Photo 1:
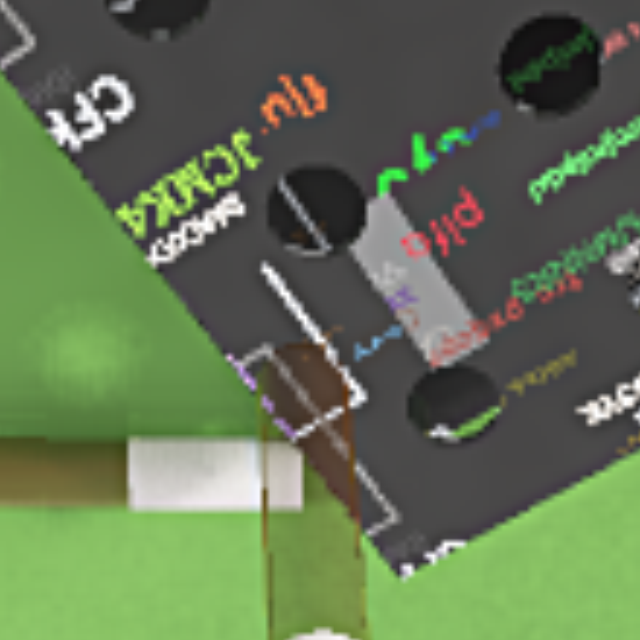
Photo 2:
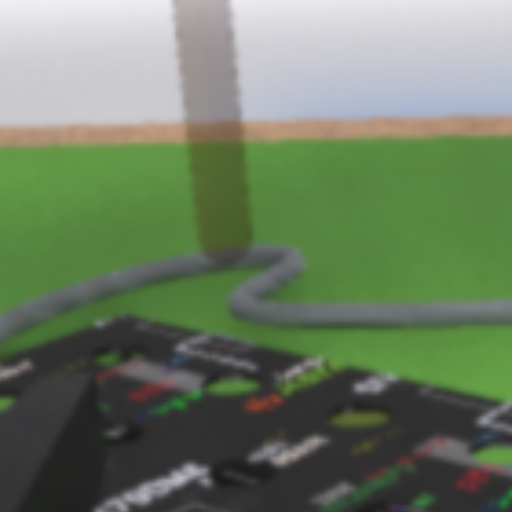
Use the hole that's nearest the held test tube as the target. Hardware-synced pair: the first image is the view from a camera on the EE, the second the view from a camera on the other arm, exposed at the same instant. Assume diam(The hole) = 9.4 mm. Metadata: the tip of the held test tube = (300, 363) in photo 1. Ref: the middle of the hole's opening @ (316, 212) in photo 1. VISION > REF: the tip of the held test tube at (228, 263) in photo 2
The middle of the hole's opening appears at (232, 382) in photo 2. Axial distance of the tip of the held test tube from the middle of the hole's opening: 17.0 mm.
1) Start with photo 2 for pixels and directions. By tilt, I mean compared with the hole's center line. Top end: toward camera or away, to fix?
toward
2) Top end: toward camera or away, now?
away
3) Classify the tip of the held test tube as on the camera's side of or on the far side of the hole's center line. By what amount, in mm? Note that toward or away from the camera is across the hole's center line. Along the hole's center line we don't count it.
Far side, 5.0 mm
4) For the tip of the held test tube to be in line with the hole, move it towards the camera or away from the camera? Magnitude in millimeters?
Towards, 5.0 mm
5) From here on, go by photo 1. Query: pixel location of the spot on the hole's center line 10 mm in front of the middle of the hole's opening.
(320, 272)
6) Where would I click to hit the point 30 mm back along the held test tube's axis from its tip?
(314, 585)
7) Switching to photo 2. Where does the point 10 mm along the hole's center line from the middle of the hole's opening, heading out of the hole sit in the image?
(226, 318)
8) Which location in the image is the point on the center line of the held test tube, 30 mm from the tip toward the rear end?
(206, 54)
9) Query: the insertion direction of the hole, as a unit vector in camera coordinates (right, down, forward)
[0.03, 0.90, 0.44]
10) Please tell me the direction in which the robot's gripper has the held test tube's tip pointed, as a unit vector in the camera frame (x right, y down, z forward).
[0.05, 0.91, 0.42]
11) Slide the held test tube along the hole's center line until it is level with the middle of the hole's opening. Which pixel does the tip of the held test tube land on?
(237, 370)
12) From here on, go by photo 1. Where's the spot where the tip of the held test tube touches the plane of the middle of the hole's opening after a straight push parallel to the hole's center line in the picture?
(296, 259)
